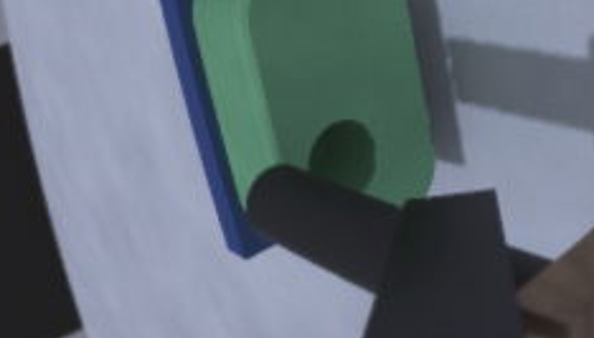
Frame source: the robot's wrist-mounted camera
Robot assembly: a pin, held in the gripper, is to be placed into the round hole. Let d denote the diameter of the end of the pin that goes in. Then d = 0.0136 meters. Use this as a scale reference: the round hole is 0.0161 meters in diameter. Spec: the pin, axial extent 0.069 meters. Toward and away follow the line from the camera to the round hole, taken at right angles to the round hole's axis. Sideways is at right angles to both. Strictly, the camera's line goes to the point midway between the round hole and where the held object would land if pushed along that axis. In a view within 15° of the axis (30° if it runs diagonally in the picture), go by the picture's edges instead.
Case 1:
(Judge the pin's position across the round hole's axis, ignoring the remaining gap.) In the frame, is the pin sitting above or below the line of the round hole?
Below
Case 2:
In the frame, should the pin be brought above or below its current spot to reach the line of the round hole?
Above
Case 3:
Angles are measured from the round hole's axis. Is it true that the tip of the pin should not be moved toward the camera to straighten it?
Yes
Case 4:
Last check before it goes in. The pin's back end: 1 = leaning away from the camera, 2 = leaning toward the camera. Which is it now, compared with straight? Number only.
1
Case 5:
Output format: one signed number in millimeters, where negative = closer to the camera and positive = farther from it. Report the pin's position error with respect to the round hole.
-12
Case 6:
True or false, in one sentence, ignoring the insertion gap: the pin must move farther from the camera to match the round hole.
True, it must move farther from the camera.
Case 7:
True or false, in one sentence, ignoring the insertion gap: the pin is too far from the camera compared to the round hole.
False, it is not too far from the camera.
